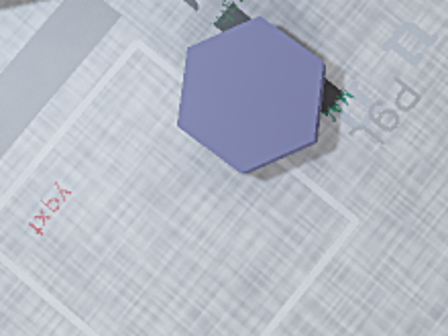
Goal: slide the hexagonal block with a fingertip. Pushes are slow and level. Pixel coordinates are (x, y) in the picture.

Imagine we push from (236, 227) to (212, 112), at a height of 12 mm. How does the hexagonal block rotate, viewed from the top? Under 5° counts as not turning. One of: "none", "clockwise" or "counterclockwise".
clockwise
